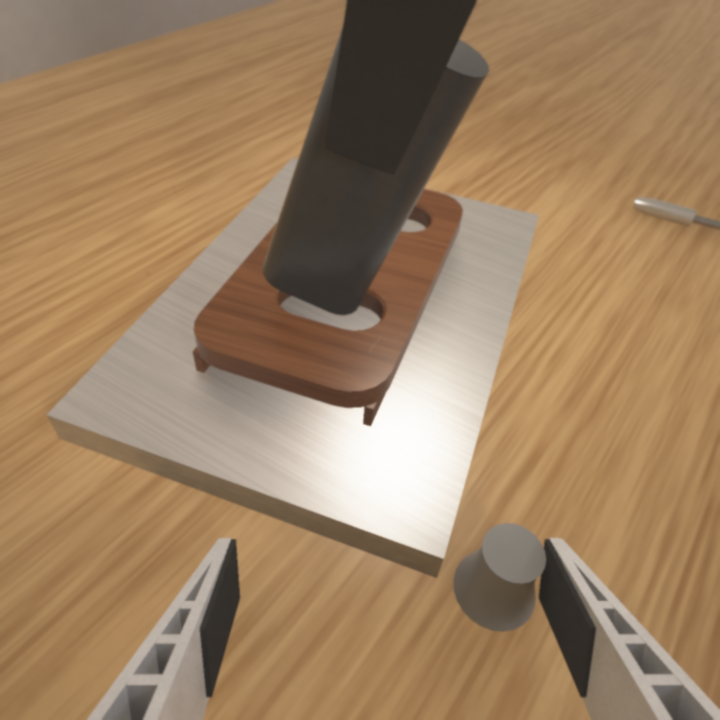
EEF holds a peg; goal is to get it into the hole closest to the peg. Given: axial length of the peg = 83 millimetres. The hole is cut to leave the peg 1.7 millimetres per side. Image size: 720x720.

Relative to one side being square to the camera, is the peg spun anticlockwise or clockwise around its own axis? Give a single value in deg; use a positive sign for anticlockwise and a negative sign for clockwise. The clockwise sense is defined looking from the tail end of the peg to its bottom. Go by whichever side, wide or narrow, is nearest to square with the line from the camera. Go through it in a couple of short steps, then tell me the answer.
Across its bottom, its midline runs from (264, 263) to (358, 305)
Square to the camera, that would run from (264, 262) to (358, 305)
So it's rolled about 1° anticlockwise
Answer: +1

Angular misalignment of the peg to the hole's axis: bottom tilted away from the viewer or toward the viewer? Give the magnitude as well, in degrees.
7 degrees away

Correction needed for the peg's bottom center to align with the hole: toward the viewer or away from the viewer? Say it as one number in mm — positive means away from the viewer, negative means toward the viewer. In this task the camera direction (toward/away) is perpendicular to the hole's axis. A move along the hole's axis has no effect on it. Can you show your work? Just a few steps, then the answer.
Bottom at (312, 284), hole at (330, 300)
Gap along the axis ≈ 8.2 mm
Pushed straight in, it lands at (312, 303)
Its miss has a component of 3.0 px toward the viewer
Scale that way ≈ 1.94 px/mm
Offset = 3.0 / 1.94 = 1.5 mm
Answer: +1.5

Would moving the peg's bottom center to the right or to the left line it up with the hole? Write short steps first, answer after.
Bottom at (312, 284), hole at (330, 300)
Gap along the axis ≈ 8.2 mm
Pushed straight in, it lands at (312, 303)
Its miss has a component of 18.1 px to the left
Scale that way ≈ 2.97 px/mm
Offset = 18.1 / 2.97 = 6.1 mm
Answer: Right

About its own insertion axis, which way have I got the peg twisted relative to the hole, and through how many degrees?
Counterclockwise, through 8 degrees.

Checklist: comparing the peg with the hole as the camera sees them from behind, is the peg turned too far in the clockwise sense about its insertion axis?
No

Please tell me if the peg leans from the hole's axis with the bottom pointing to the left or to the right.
Left
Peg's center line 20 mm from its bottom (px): (331, 240)
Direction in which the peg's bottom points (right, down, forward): [-0.35, 0.57, 0.75]
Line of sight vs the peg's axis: 46 degrees
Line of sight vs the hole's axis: 50 degrees
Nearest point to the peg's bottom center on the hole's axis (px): (330, 281)
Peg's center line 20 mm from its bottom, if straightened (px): (311, 232)
